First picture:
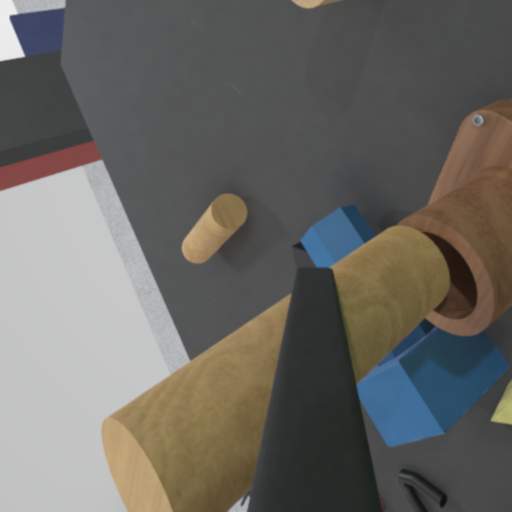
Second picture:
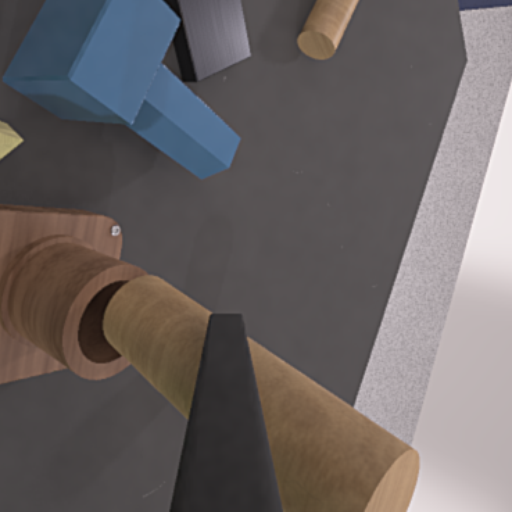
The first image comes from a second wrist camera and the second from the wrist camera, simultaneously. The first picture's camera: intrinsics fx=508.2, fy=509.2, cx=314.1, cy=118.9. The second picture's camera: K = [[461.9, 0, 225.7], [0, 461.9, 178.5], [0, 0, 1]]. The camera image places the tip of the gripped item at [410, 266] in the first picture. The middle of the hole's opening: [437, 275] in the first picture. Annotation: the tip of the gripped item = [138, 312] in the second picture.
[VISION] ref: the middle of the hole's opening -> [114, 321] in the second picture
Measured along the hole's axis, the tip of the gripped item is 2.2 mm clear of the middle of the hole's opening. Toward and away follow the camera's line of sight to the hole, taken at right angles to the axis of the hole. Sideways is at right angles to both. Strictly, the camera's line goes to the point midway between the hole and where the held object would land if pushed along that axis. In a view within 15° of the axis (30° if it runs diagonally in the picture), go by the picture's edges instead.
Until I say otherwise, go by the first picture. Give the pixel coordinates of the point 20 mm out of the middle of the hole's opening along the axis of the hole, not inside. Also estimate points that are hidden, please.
[389, 309]
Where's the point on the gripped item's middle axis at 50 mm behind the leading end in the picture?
[292, 362]
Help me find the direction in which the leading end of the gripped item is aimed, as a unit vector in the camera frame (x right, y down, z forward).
[0.67, -0.23, 0.71]
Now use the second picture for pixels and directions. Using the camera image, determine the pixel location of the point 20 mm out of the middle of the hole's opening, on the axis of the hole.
[157, 343]
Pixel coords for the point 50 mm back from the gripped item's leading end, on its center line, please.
[246, 399]
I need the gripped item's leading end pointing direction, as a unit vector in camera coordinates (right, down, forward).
[-0.67, -0.23, 0.71]
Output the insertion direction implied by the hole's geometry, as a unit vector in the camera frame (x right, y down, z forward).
[-0.77, -0.12, 0.63]
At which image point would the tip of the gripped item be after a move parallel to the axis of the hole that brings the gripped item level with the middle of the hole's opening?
[134, 310]
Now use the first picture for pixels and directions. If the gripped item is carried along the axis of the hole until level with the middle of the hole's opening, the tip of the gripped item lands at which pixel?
[415, 263]
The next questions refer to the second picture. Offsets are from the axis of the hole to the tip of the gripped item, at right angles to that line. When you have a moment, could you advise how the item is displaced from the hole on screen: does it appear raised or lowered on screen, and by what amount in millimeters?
Raised, 5.7 mm
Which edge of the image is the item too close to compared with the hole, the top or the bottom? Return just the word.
top
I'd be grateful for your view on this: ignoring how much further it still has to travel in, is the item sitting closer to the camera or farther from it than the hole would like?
farther
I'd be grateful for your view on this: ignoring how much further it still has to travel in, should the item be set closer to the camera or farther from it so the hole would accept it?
closer
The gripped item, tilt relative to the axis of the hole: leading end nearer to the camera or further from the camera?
Further
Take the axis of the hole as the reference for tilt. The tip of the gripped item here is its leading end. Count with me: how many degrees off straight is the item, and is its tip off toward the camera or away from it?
3 degrees, away from the camera.
